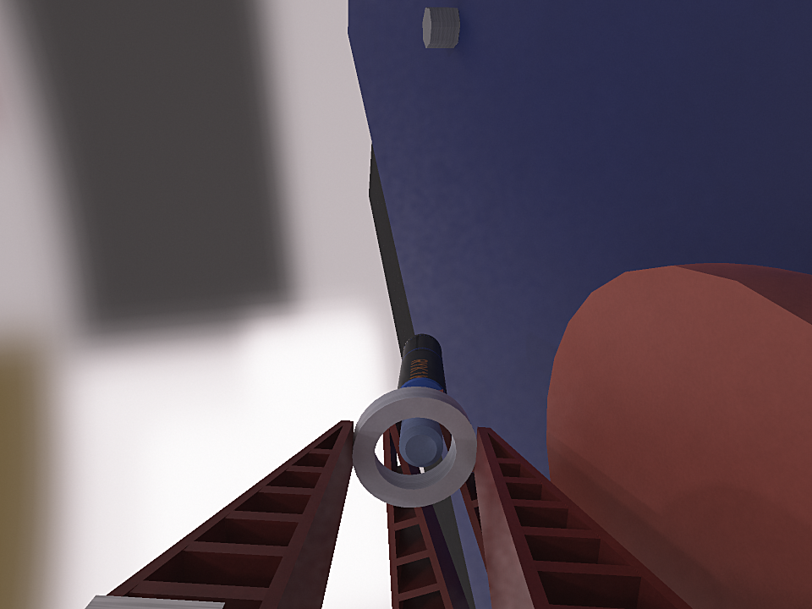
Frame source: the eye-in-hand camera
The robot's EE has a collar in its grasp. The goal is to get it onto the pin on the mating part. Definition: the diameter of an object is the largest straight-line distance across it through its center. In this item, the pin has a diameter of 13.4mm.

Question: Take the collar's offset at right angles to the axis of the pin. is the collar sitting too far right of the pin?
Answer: no
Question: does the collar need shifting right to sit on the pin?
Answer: yes
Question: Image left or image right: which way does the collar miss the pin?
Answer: Image left
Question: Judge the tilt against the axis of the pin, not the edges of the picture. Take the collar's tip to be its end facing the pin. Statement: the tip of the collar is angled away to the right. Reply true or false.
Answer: false
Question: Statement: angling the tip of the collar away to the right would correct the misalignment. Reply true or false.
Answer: true
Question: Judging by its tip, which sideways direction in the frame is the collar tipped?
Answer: Left
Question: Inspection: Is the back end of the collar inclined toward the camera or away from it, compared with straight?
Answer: The back end is inclined 8° away from the camera.
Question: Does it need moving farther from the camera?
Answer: Yes.
